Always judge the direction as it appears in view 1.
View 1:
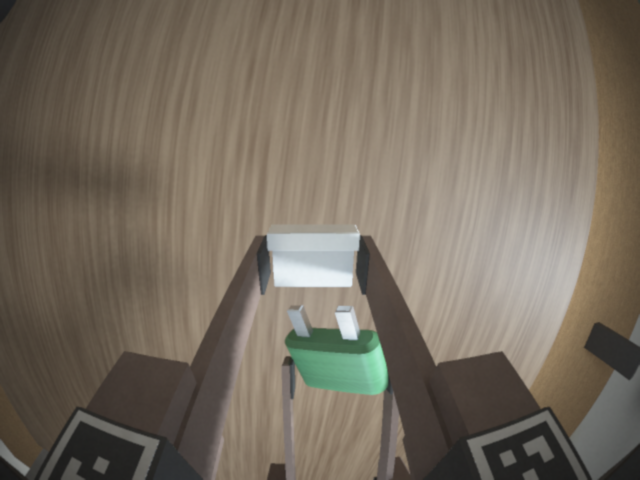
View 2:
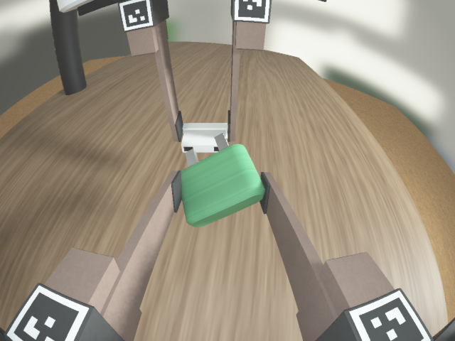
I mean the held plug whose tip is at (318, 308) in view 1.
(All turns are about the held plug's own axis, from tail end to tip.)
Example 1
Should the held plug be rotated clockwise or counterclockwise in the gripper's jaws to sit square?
Counterclockwise
